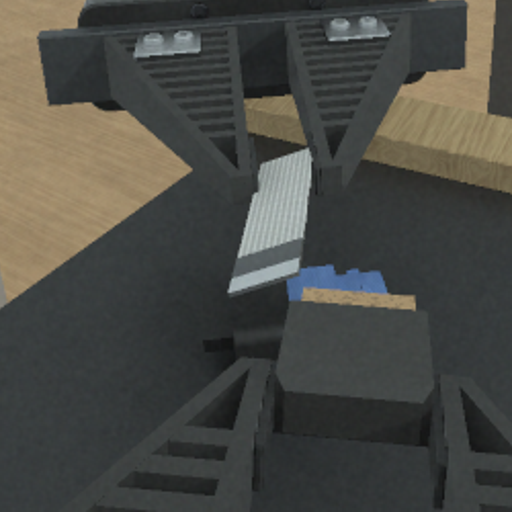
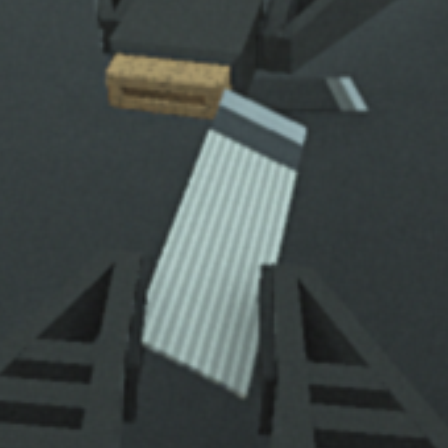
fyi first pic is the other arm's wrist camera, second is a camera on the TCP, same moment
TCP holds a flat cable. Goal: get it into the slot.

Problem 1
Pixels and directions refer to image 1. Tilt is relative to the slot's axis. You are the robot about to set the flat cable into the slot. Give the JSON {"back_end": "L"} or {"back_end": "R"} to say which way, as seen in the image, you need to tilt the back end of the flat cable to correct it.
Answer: {"back_end": "R"}
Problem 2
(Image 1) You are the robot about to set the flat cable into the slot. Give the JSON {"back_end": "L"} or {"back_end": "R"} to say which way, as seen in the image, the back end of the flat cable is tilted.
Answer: {"back_end": "L"}
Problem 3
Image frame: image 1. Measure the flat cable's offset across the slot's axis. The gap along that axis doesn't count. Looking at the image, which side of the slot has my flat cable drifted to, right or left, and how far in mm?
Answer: Left, 15.5 mm
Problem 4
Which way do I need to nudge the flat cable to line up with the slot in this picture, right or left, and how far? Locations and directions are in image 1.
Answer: Right, 15.5 mm
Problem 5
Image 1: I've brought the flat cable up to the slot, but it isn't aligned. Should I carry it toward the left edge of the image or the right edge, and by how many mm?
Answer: The right edge, 15.5 mm
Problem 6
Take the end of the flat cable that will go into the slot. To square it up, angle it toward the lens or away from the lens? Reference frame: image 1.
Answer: Toward the lens
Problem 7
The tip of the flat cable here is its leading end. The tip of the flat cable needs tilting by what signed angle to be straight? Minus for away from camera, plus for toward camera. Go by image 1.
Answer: +4°
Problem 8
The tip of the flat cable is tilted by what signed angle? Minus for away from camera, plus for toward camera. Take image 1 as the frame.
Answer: -4°
